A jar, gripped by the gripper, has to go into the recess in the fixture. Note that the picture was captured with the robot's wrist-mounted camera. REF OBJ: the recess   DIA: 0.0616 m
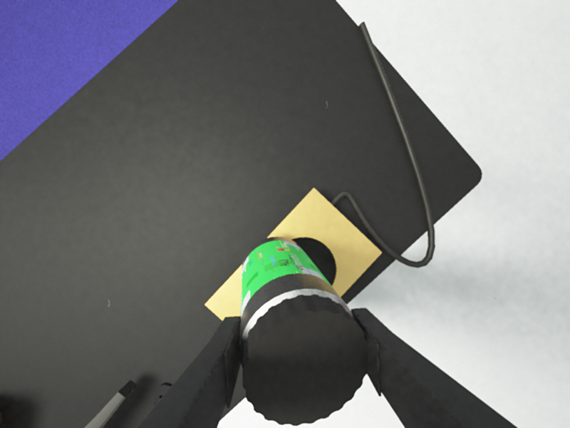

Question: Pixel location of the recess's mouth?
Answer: (303, 269)

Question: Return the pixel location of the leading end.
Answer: (275, 267)

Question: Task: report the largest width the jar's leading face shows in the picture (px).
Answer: 61 px

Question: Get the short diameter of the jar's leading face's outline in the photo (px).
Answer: 56 px

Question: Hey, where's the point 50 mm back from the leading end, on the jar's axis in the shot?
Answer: (285, 298)

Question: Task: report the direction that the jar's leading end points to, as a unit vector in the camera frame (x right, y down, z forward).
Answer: [-0.19, -0.17, 0.97]

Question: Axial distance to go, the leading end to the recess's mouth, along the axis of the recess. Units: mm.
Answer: Unclear from this far: roughly 0 to 18 mm. A closer look would help.

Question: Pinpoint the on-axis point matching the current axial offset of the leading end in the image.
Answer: (304, 272)

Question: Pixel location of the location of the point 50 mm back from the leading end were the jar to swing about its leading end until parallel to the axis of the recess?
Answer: (273, 288)

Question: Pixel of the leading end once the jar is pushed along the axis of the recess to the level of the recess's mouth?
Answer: (275, 265)

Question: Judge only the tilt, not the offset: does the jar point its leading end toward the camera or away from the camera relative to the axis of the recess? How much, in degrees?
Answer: toward, 10.2 degrees

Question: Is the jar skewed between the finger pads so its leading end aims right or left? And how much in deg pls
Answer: left, 8.8 degrees

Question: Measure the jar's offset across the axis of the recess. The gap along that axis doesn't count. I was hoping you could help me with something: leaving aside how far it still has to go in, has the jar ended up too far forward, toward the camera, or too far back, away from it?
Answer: forward

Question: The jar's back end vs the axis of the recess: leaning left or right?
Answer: right
